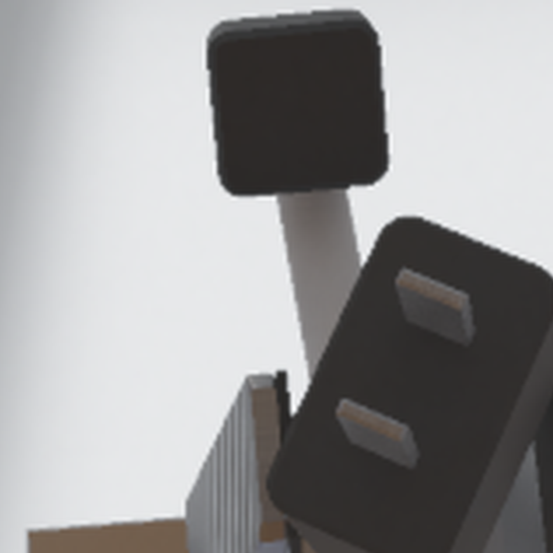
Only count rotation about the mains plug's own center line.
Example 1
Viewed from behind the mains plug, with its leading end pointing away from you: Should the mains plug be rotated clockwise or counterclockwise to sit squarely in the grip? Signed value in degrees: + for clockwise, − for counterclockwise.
+29.9
